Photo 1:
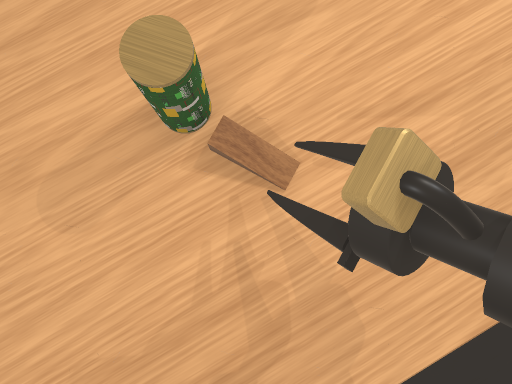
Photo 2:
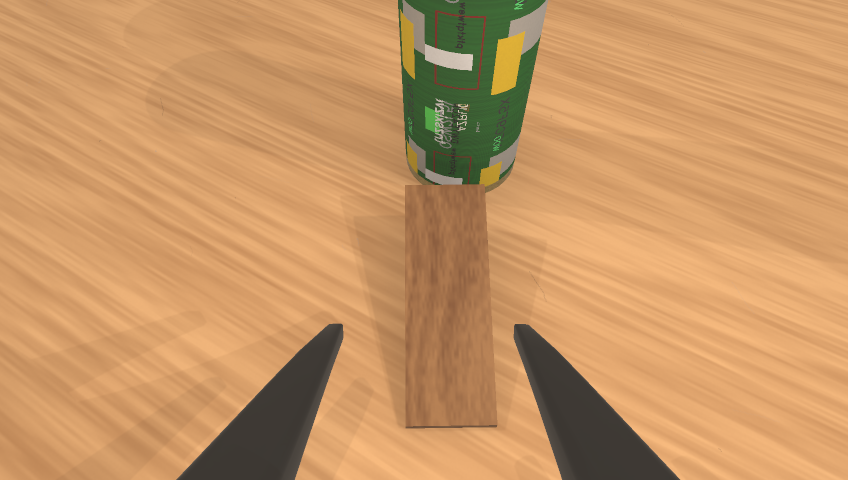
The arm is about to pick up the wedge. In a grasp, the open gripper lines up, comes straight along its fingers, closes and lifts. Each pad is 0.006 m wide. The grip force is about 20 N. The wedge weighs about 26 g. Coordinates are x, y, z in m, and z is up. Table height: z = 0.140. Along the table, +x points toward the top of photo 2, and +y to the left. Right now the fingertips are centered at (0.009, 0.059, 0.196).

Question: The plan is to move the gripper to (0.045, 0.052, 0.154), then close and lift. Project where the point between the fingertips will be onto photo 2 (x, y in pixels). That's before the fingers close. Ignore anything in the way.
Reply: (445, 286)

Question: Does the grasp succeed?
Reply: Yes.

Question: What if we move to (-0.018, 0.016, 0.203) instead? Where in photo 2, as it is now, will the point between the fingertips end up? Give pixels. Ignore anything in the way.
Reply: (625, 430)

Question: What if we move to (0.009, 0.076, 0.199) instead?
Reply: (363, 327)

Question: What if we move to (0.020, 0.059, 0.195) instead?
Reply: (428, 296)

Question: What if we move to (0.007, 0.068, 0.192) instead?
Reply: (395, 342)

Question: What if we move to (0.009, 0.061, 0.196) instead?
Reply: (421, 331)

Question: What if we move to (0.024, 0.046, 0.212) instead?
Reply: (477, 248)
